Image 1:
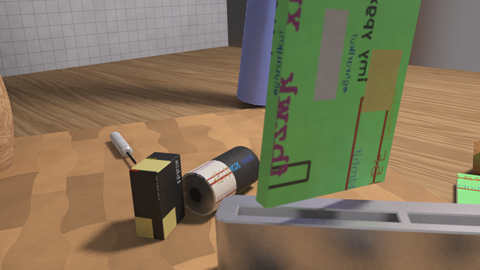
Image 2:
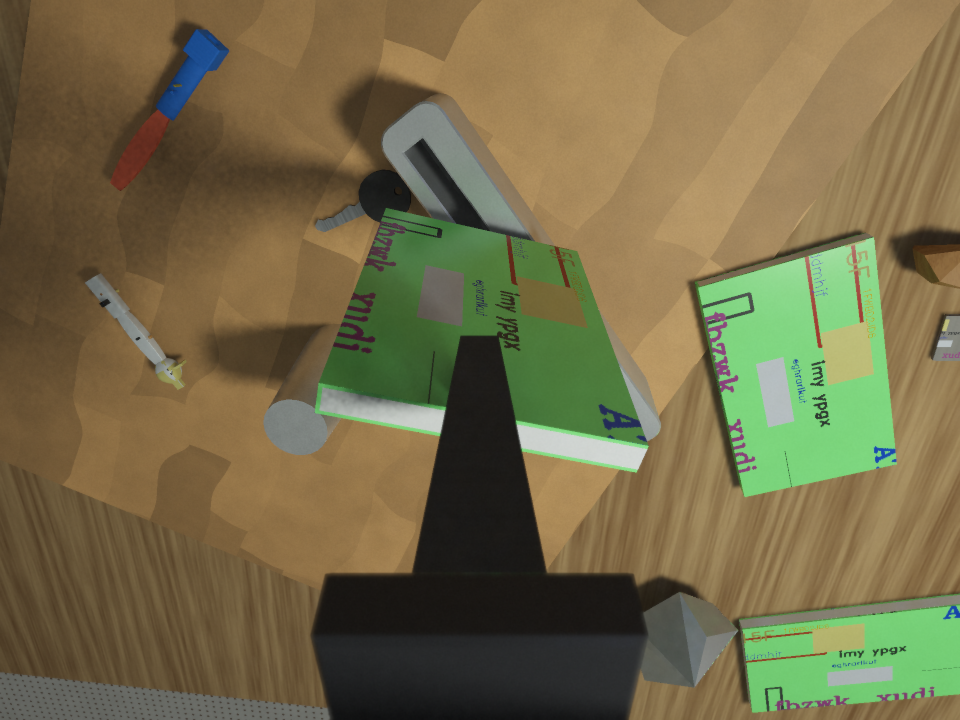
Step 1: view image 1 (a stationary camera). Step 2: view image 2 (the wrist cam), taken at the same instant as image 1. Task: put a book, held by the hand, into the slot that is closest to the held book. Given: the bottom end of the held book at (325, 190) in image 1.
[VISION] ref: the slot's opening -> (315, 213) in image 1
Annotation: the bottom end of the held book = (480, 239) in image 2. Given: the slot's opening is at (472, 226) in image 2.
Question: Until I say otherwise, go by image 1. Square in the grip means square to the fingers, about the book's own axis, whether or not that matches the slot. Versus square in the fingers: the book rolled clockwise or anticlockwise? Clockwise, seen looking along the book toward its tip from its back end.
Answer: clockwise
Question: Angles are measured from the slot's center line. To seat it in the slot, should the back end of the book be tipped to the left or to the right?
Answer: left
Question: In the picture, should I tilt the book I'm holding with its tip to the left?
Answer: No
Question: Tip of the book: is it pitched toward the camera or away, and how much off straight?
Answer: Toward, 1.6°
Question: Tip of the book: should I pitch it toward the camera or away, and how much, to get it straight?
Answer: Away, 1.6°
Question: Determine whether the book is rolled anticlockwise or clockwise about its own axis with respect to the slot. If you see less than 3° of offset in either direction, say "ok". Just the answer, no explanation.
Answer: anticlockwise
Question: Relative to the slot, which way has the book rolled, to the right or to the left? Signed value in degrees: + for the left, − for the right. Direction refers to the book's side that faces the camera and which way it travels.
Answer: -40.4
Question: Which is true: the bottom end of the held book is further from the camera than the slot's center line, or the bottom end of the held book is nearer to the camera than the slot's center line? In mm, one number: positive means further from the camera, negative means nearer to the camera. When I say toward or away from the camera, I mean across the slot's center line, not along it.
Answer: +3
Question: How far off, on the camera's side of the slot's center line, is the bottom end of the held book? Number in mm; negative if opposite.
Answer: -3
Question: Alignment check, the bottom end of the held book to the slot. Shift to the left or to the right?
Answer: left
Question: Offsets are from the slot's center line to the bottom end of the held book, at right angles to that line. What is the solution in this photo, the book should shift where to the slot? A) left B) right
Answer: A
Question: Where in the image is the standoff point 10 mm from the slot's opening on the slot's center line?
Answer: (316, 195)
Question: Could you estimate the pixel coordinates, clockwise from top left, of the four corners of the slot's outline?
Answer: (239, 205), (396, 212), (400, 221), (236, 214)
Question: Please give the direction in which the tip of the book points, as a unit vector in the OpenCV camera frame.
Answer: [-0.08, 0.95, 0.31]
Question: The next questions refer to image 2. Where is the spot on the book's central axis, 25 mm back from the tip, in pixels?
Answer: (481, 263)
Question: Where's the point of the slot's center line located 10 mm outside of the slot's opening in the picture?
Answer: (470, 233)
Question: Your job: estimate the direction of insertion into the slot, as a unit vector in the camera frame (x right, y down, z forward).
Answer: [0.08, -0.44, 0.89]
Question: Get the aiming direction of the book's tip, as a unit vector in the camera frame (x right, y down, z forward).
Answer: [0.00, -0.51, 0.86]
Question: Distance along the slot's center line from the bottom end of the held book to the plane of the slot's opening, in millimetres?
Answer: 12 mm
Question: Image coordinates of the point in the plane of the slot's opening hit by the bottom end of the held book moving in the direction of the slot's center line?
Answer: (483, 232)
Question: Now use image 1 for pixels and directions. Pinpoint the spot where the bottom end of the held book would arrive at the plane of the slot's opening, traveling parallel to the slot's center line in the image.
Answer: (324, 211)
